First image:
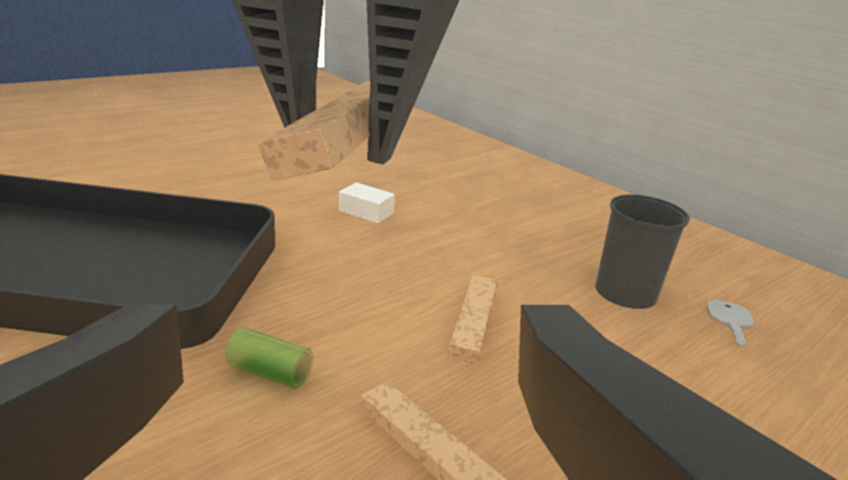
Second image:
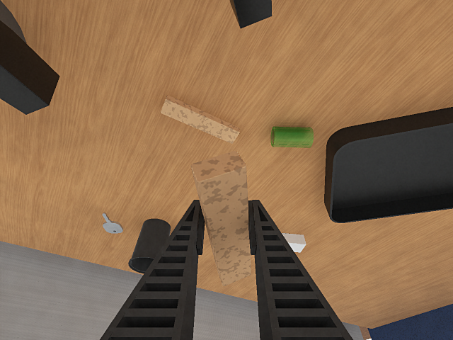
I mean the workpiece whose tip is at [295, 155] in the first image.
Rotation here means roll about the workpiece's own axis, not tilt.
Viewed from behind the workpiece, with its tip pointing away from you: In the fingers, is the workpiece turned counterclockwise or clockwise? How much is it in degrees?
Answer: 21° clockwise

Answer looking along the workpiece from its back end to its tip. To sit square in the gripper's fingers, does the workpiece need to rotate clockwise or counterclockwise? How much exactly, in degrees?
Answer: 21° counterclockwise

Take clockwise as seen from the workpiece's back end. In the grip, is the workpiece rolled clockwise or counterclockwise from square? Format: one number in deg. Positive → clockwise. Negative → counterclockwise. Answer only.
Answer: 21
